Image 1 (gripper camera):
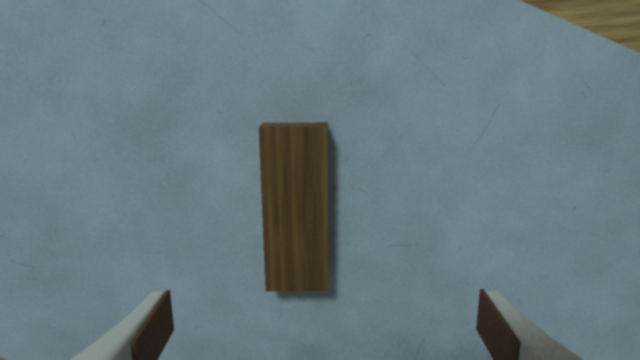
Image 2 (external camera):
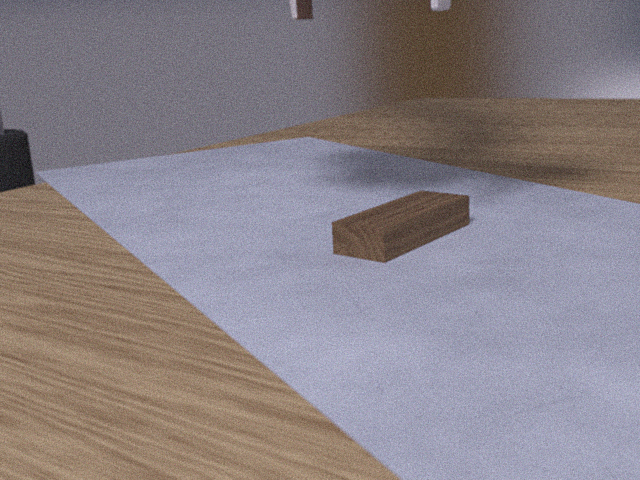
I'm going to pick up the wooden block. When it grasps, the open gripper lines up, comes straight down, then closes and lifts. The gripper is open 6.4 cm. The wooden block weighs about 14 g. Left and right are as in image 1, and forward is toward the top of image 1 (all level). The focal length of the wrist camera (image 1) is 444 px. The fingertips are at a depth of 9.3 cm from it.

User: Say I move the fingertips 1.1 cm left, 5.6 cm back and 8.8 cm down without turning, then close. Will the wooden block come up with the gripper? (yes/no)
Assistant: no

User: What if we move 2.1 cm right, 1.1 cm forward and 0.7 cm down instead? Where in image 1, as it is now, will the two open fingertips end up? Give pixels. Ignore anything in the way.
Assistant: [274, 248] and [569, 247]

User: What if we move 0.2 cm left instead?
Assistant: [163, 309] and [467, 309]
